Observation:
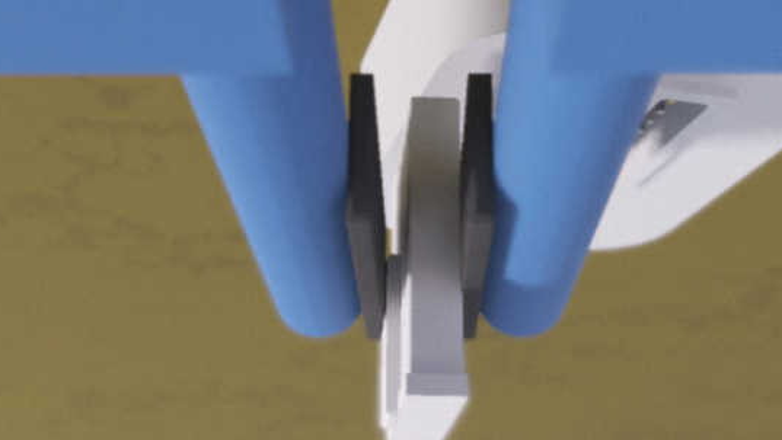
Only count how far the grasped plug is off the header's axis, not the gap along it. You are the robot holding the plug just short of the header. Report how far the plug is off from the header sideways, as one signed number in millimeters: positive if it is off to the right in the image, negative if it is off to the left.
-23.0 mm
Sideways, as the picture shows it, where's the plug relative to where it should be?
Too far left
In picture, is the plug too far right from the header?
No
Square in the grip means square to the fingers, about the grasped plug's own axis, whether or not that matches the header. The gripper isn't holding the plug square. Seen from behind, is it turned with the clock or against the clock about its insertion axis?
It's turned with the clock.
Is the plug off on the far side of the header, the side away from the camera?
No
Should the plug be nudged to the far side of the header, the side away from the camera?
Yes
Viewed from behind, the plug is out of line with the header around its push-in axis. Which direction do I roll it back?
Clockwise
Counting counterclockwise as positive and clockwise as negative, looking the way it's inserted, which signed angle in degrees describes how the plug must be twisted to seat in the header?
-10°
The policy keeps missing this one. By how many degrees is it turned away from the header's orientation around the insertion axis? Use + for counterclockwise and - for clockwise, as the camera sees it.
10°
